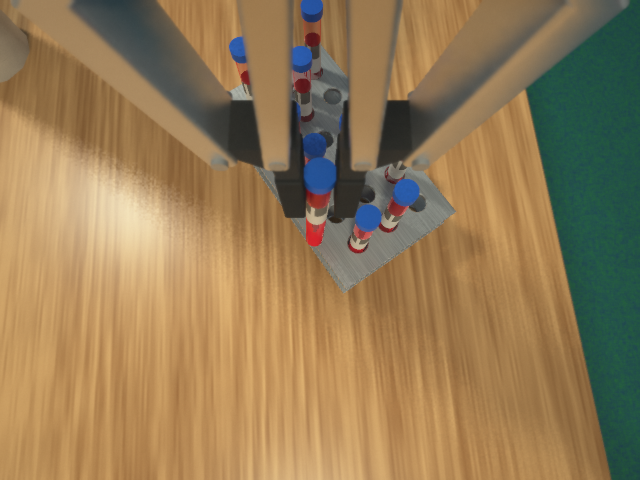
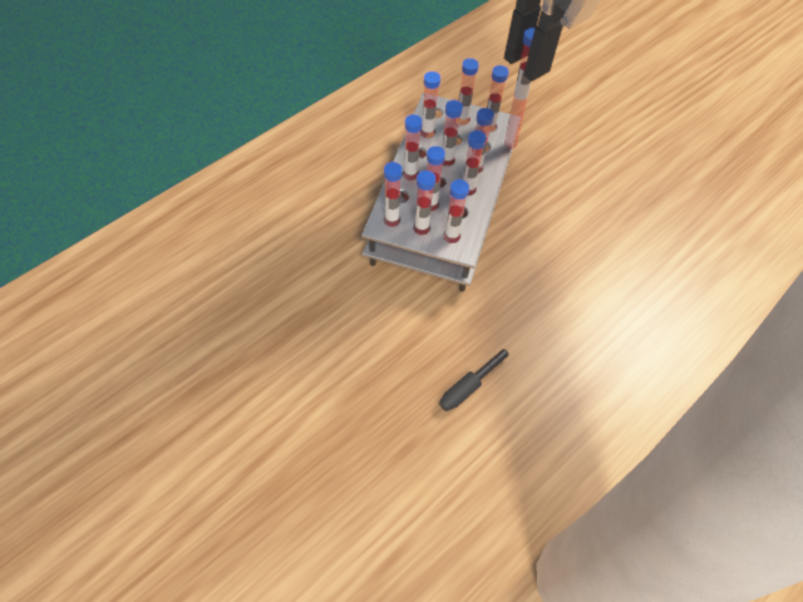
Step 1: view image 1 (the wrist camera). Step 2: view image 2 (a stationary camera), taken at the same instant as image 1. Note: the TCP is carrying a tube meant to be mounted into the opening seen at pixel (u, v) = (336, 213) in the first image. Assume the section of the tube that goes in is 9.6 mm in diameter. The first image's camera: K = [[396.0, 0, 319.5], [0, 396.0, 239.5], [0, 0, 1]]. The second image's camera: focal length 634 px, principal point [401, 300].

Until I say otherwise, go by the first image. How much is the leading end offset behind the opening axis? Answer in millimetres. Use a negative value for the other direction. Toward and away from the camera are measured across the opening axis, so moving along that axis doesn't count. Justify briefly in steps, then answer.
The first image: leading end at [314, 238], opening at [336, 213]
The second image: leading end at [510, 144], opening at [482, 146]
Let g be the gap along the axis, d the offset away from the first image's camera, and s the offset to the right in the first image
s ≈ -11.9 mm
In the first image it looks -15.8 mm out along the axis: 0.3 g + 0.95 d + 0.08 s = -15.8
In the second image it looks 4.6 mm out along the axis: 0.69 g - 0.53 d + 0.5 s = 4.6
Solving: g = 2.6 mm, d = -16.5 mm
So: -16.5

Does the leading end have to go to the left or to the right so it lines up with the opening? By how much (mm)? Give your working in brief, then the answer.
Leading end at [314, 238], opening at [336, 213]
Gap along the axis ≈ 2.8 mm
Pushed straight in, it lands at [314, 239]
Its miss has a component of 20.5 px to the left
Scale that way ≈ 1.72 px/mm
Offset = 20.5 / 1.72 = 11.9 mm
So: right, 11.9 mm

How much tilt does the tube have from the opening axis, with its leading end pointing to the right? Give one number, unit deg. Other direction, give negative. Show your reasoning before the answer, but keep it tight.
Leading end at [314, 238]
50 mm back along its center line: [316, 212]
If it were straight, that would be at [312, 212]
The difference has a component of 3.9 px to the right
At about 2.24 px/mm, that's 3.9 / 2.24 = 1.7 mm
Its upper end leans asin(1.7 / 50) = 2° that way, so its leading end points to the left
So: -2
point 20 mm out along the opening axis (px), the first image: [337, 202]
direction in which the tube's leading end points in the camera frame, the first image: [-0.04, 0.23, 0.97]
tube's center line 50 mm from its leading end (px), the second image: [521, 91]
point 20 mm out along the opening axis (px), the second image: [486, 126]
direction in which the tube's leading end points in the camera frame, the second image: [0.00, 0.51, 0.86]
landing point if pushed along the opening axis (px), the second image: [509, 147]

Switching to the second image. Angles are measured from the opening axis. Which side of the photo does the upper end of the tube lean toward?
The left.

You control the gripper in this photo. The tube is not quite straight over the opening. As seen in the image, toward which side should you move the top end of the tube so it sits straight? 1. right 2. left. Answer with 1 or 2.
1

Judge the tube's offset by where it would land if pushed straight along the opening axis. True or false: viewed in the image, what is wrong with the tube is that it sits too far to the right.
True
